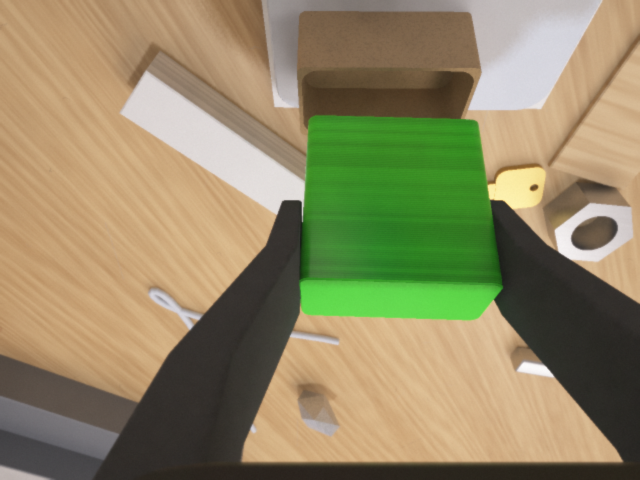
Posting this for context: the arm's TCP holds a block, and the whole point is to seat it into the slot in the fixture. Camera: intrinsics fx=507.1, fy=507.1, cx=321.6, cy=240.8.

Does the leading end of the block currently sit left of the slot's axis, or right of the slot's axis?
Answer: Right

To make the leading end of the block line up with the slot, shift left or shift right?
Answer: Left

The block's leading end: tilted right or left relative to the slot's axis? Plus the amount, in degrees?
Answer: Right, 1.2 degrees

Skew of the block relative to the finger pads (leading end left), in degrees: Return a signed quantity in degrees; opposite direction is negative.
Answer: -1.9

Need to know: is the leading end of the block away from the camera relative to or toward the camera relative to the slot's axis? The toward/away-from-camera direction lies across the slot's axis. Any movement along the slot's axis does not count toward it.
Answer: Toward

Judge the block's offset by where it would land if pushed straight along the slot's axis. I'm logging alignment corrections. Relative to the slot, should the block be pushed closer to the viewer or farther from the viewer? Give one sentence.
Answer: It should be pushed farther from the viewer.

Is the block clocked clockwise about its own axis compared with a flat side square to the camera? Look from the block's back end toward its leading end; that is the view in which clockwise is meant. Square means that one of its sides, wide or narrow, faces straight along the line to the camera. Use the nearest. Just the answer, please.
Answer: Yes

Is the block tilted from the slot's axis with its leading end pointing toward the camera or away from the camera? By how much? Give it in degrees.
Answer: Away, 2.3 degrees

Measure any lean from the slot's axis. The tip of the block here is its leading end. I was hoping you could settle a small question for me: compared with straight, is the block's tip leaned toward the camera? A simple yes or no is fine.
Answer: No

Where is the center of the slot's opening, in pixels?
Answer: (384, 104)

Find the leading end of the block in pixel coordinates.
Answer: (389, 144)

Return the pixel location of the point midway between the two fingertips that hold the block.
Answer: (391, 233)

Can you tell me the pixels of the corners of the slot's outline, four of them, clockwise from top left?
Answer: (300, 70), (478, 71), (455, 134), (304, 133)

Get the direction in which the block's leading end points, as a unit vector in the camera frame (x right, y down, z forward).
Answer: [0.03, -0.88, 0.48]

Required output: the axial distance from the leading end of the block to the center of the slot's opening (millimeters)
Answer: 20.4 mm

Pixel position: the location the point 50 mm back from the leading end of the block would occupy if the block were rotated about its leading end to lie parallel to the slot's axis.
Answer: (399, 300)

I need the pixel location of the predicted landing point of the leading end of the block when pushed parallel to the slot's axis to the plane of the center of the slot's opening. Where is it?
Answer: (386, 93)
